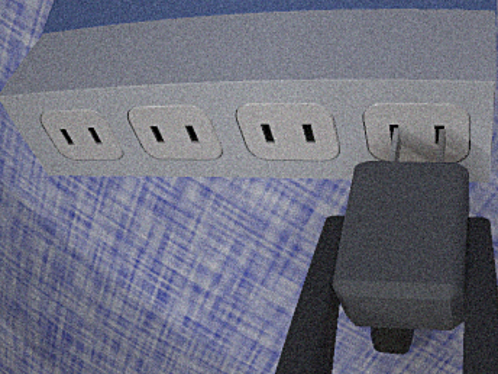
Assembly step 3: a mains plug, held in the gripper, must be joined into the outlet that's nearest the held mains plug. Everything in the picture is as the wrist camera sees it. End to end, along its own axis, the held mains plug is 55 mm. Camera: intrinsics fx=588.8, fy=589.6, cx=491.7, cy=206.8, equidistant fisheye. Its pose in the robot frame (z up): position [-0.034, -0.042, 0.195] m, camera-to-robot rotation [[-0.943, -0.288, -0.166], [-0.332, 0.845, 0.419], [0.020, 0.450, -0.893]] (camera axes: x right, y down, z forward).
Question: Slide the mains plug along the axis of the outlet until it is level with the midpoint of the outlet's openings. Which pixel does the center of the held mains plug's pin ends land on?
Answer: (420, 134)

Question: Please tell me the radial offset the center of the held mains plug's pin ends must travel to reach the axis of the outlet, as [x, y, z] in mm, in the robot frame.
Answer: [0.8, 0.5, -0.1]

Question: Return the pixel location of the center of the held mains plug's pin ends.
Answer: (420, 135)

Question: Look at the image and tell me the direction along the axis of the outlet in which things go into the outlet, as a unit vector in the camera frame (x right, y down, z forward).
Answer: [0.00, -0.79, 0.61]

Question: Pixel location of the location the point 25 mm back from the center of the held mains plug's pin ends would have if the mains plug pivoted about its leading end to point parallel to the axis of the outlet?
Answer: (412, 205)

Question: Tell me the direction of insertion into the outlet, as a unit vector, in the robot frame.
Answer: [0.13, -0.41, -0.90]

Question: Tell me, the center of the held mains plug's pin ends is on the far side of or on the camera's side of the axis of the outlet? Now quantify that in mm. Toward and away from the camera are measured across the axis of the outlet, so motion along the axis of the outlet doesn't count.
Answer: 0.4 mm to the camera's side

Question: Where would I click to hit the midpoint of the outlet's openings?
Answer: (417, 134)

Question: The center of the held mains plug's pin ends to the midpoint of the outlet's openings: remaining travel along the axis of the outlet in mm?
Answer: 0.4 mm

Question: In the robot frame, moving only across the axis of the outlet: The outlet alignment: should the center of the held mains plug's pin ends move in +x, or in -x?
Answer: +x

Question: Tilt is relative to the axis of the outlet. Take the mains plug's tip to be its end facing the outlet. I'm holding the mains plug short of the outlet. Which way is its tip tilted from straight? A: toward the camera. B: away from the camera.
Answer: A

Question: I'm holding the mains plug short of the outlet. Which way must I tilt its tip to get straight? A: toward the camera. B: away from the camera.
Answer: B

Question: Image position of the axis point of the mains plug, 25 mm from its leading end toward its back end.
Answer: (411, 207)

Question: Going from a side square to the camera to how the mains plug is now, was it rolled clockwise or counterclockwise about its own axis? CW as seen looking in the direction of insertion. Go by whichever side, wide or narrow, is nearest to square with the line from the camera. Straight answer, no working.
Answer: counterclockwise

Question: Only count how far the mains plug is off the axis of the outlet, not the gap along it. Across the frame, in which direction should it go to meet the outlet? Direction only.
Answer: left

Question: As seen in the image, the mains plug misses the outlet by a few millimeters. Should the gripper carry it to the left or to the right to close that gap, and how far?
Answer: To the left, 0.9 mm

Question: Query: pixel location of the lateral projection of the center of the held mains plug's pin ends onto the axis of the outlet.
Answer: (417, 135)
